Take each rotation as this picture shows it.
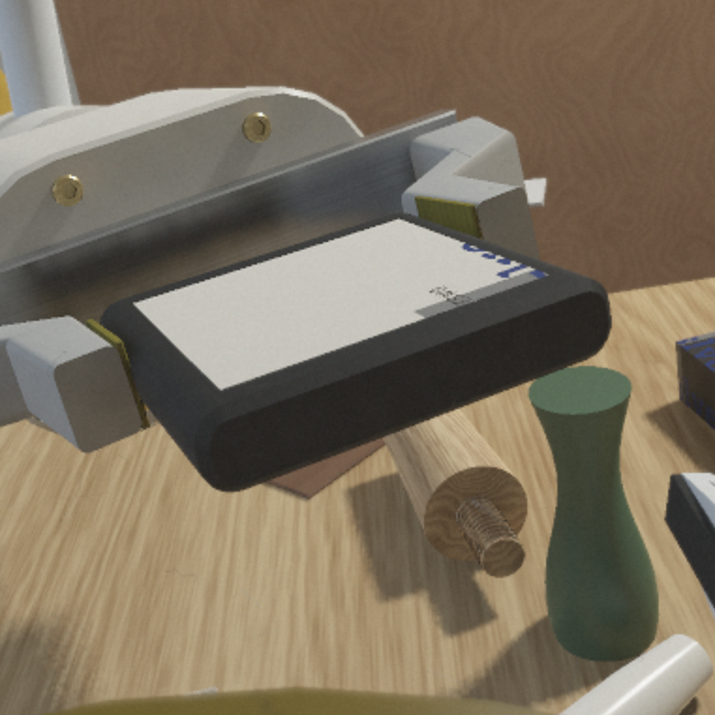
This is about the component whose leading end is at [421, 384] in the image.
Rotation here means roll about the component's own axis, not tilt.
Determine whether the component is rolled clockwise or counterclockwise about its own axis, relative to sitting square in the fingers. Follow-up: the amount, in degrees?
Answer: 2 deg clockwise
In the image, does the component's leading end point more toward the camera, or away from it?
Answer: toward
